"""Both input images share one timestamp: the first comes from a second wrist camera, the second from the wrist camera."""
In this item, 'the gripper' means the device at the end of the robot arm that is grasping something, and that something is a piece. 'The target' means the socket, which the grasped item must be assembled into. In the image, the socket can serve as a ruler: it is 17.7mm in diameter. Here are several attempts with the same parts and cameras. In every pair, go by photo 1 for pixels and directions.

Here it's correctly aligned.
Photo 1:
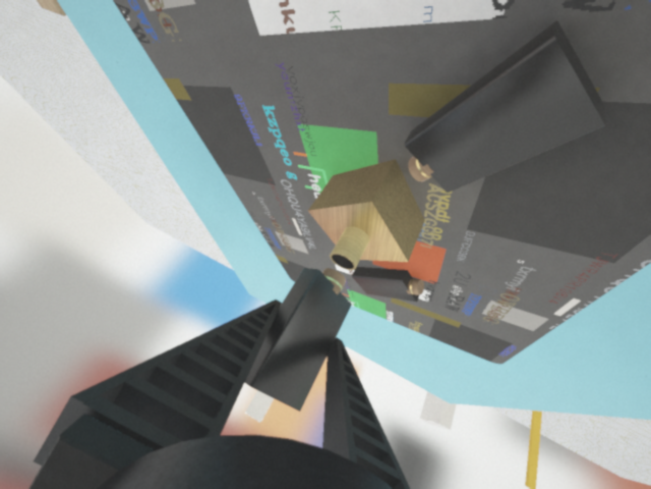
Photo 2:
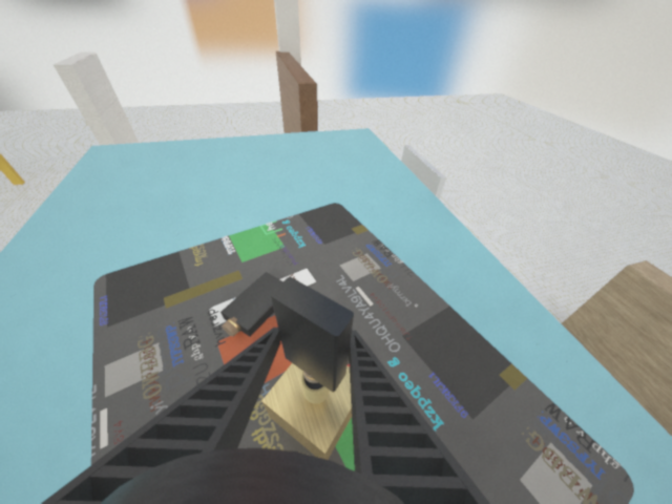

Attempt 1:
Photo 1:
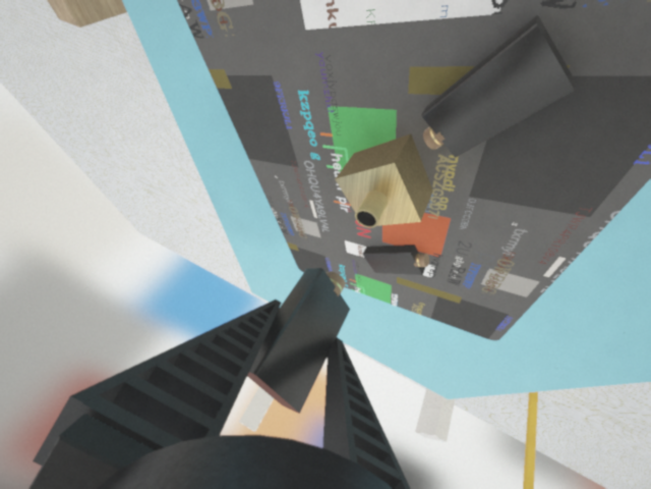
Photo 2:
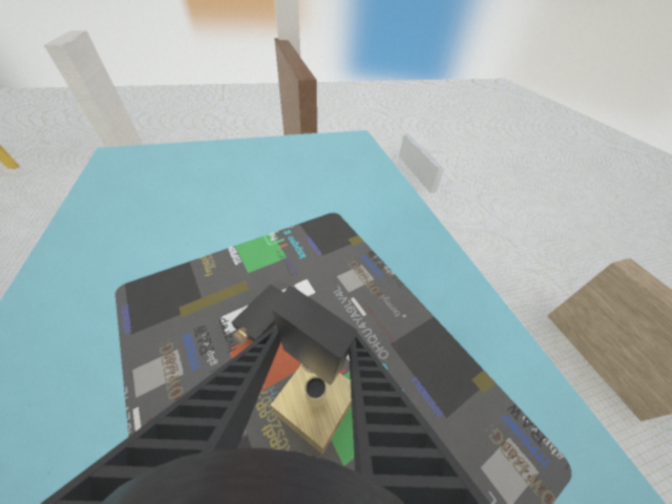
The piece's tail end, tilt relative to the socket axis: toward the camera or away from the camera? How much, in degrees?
8 degrees toward
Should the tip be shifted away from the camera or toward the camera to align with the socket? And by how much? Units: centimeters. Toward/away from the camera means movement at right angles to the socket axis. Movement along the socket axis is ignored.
0.04 cm toward
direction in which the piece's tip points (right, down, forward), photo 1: [0.43, -0.66, 0.62]

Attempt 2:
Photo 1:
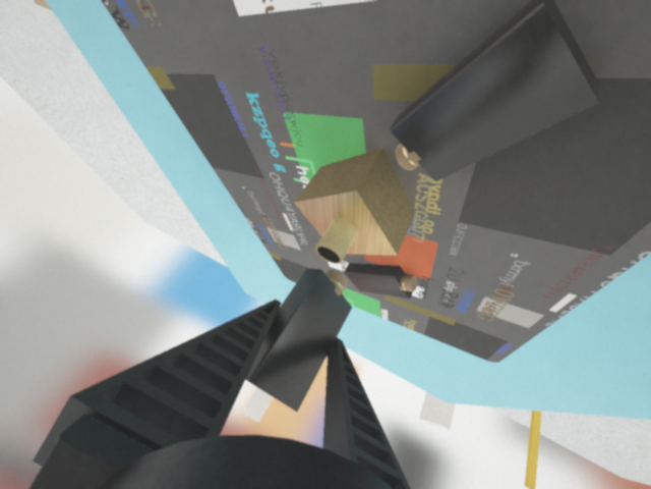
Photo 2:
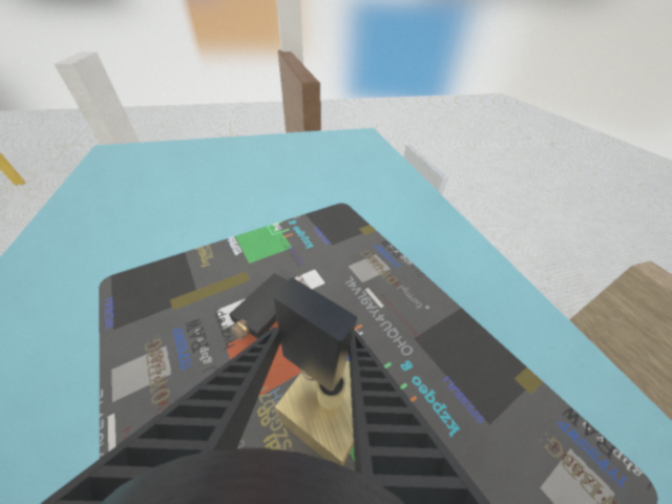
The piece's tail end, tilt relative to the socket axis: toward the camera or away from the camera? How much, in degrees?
2 degrees toward
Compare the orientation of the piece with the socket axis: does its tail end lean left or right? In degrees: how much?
2 degrees left
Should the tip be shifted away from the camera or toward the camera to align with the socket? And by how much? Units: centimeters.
0.83 cm toward
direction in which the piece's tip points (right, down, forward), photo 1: [0.48, -0.73, 0.49]

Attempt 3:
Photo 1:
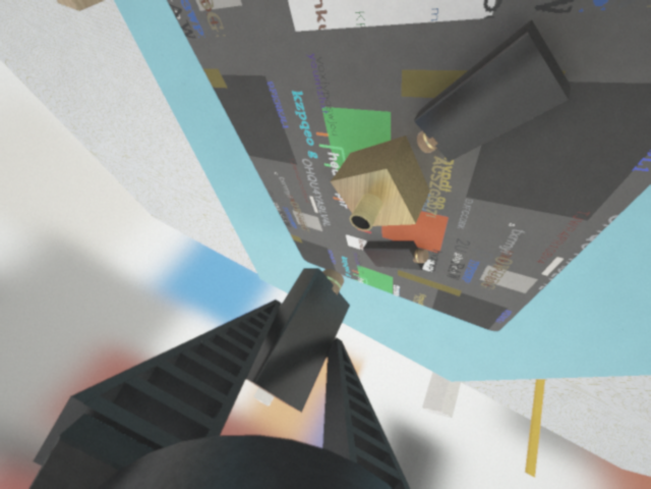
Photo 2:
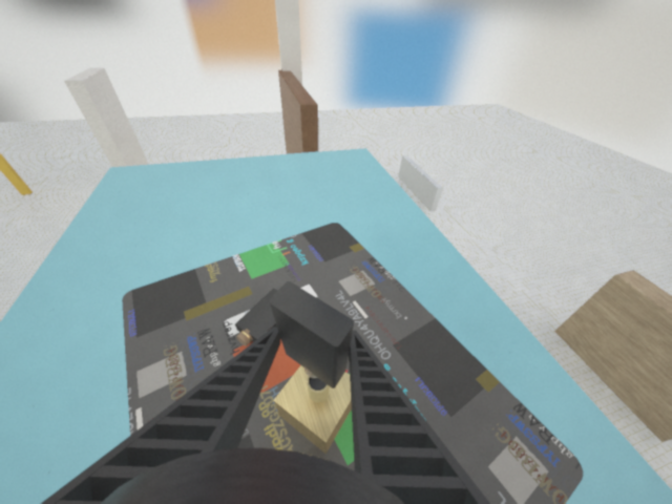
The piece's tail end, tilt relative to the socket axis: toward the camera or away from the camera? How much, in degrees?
7 degrees toward
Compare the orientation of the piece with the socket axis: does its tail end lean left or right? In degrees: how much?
1 degree right
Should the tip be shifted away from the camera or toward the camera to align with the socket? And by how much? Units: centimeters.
1.33 cm away
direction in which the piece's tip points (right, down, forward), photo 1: [0.42, -0.73, 0.54]
